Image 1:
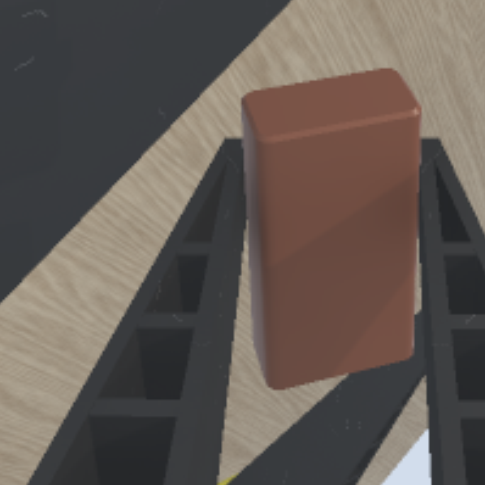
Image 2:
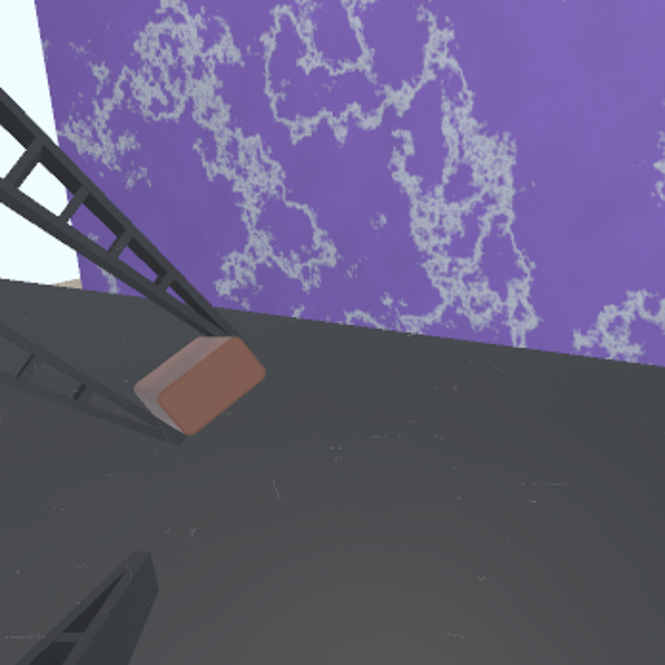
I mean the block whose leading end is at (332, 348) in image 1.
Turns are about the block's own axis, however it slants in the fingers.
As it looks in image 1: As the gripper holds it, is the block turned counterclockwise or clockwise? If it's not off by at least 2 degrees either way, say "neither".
counterclockwise

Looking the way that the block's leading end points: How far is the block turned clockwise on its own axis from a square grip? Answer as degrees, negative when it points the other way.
-18

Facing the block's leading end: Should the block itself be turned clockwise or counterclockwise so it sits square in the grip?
counterclockwise

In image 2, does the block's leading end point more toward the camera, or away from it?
toward

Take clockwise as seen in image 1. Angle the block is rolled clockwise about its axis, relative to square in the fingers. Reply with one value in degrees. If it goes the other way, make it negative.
-18
